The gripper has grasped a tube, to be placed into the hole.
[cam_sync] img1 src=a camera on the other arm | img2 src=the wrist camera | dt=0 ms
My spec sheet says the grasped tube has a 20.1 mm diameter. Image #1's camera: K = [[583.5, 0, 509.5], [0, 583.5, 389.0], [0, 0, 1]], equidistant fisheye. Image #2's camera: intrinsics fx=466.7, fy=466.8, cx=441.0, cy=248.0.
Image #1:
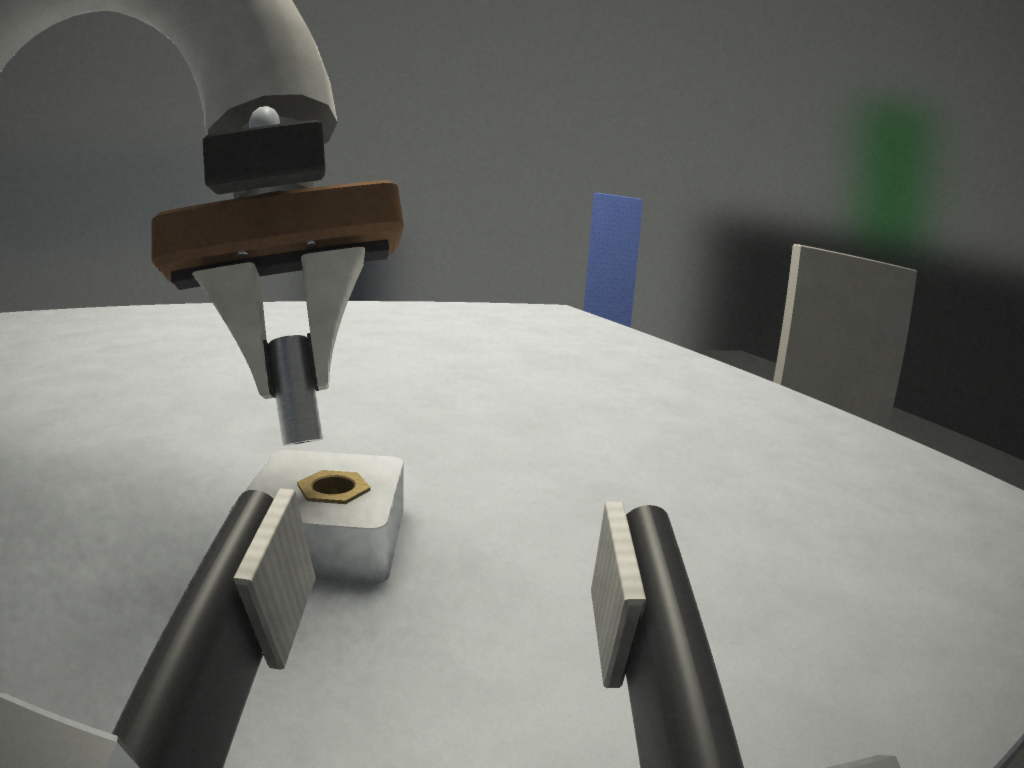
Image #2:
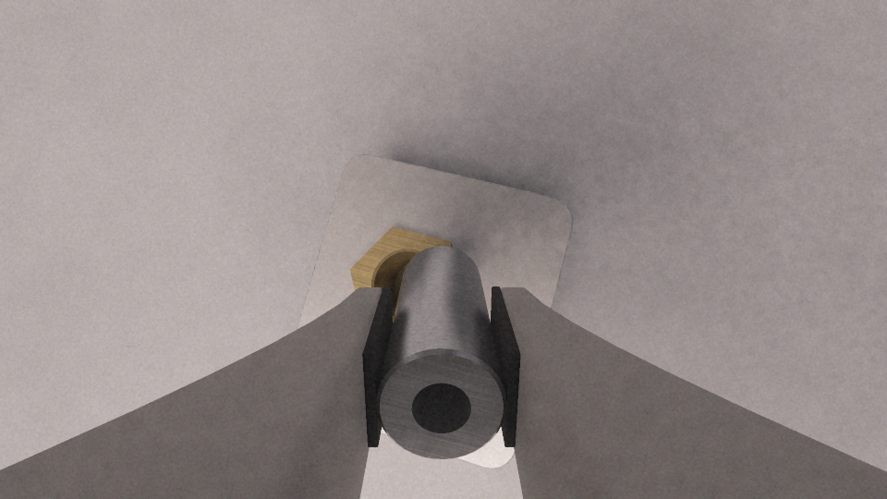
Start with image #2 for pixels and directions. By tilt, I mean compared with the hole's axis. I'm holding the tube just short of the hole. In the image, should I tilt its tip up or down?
Down

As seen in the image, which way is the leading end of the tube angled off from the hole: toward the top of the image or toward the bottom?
top

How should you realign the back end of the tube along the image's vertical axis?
Tilt it up

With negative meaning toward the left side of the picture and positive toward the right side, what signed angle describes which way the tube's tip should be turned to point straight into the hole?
+7°

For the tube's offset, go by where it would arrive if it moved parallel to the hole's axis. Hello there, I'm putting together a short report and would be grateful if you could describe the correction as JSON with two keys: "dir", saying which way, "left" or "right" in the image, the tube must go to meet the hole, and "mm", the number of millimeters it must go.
{"dir": "left", "mm": 14.0}

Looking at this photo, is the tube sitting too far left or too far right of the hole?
It's sitting too far right.
